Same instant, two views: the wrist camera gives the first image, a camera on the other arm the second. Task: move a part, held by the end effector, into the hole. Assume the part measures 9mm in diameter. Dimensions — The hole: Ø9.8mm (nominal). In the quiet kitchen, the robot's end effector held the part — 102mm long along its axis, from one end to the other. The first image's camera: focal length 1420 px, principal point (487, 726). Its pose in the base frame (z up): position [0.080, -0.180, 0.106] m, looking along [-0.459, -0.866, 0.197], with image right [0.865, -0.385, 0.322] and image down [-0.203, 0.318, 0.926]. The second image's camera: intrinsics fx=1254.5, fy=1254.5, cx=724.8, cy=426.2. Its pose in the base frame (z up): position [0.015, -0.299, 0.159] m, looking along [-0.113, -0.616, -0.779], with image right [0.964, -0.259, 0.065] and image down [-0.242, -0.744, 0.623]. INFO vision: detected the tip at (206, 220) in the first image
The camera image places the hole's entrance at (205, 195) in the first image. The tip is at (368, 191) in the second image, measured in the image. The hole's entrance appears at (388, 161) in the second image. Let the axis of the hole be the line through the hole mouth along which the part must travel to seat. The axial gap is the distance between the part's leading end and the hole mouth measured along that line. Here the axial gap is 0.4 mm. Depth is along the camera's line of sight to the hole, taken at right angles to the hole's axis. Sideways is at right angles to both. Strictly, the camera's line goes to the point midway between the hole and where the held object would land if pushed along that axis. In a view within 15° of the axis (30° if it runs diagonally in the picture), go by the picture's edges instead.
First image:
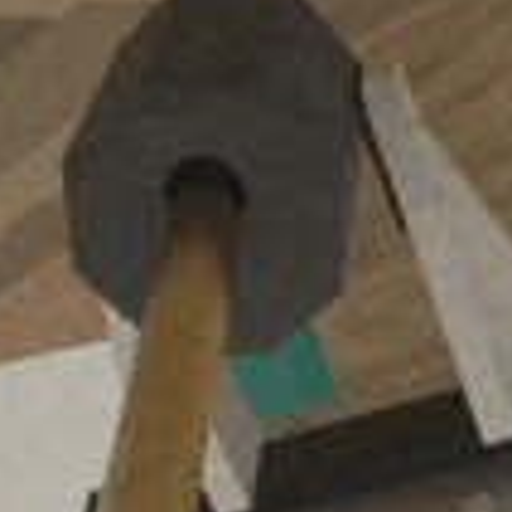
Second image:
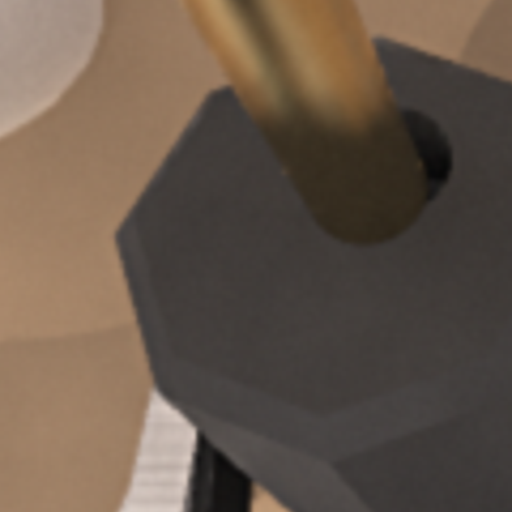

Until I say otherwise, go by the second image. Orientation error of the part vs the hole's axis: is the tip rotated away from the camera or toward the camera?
Away
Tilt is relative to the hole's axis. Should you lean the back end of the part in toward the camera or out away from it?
away
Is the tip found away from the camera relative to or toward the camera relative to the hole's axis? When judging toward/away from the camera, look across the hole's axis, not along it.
Toward
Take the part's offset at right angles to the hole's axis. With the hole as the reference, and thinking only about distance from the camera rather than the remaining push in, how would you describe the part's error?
Closer to the camera than the target
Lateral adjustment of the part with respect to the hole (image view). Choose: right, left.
Right
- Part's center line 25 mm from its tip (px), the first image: (184, 330)
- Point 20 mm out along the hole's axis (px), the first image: (181, 273)
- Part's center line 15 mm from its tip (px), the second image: (309, 76)
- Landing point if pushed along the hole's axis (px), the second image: (369, 193)
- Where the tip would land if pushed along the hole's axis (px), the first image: (206, 219)
